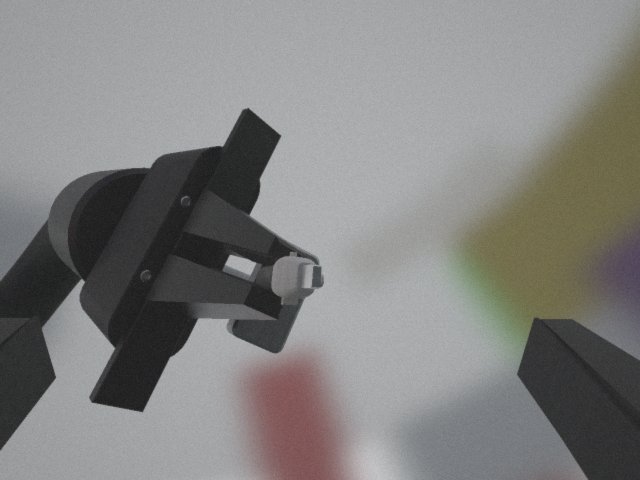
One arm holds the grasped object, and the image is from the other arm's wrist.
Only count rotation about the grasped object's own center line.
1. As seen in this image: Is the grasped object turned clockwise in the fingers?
No
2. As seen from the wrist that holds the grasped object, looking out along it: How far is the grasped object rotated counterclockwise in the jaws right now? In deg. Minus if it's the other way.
-18.9
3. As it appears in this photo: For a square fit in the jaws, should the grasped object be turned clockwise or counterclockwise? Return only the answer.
Clockwise
